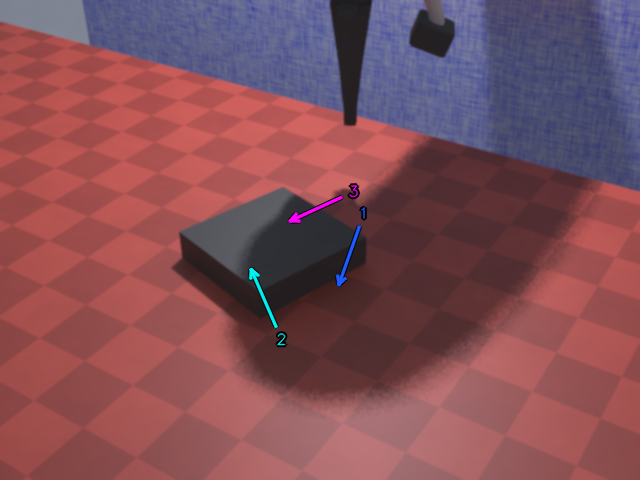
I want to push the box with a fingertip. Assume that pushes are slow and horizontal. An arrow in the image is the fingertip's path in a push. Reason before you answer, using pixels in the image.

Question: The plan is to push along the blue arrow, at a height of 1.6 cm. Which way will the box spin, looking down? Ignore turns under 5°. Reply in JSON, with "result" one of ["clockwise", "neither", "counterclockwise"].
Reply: Center of mass: [272, 247]
Path: [359, 226] to [338, 284]
Looking along the push, its line passes 6.6 cm left of the center of mass.
Pushing on the left turns it clockwise.
Answer: {"result": "clockwise"}
